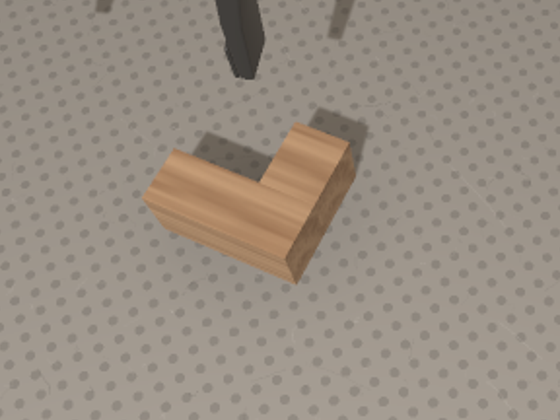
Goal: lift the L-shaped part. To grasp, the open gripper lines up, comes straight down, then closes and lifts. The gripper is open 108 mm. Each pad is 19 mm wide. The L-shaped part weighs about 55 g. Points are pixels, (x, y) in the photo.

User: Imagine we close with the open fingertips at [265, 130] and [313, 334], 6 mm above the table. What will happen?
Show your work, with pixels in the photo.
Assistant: Way in: clear.
The fingers overlap it by 25 mm from their tips.
Width at the pads: 55 mm
Once gripped, the pads press on it about 20° from head-on.
Weight: about 55 g
Center of mass: [260, 204], 13 mm horizontally from the middle of where it's gripped
The pads can hold that.
Answer: It's held firmly, and lifts cleanly.
